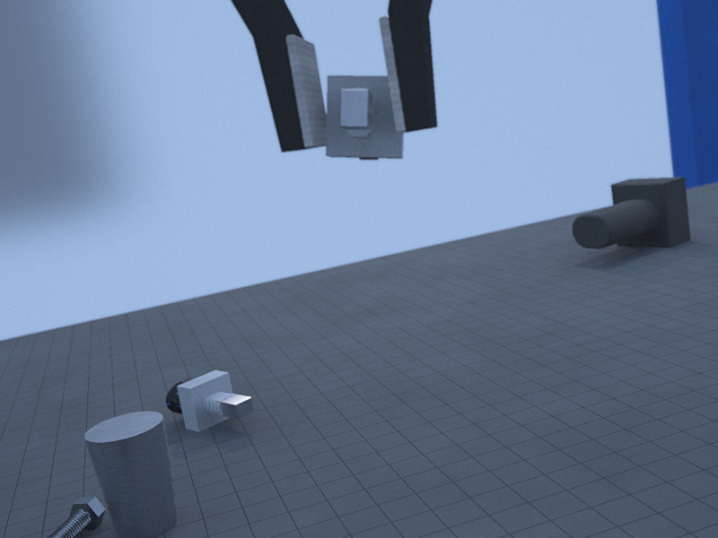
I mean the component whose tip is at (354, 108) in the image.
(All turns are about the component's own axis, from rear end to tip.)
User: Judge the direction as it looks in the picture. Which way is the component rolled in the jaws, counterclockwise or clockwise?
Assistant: Clockwise

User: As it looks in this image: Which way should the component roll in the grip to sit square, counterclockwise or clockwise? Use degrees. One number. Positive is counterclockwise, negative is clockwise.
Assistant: 10
